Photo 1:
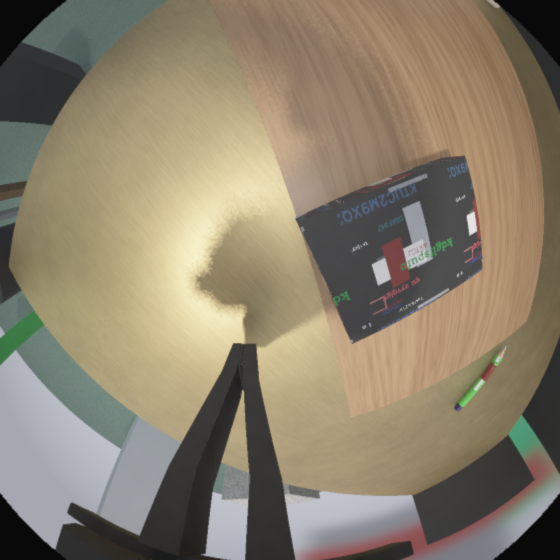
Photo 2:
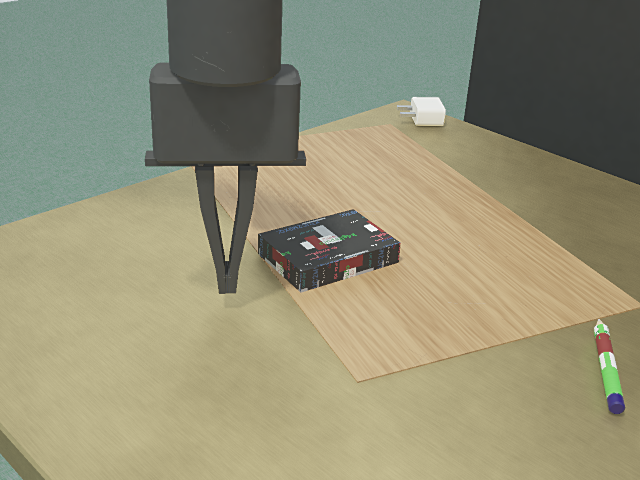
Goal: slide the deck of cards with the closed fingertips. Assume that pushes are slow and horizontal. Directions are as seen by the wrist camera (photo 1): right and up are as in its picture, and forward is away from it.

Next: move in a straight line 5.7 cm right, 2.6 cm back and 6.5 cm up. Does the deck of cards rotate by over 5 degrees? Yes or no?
Yes

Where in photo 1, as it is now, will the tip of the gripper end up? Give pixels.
(365, 229)
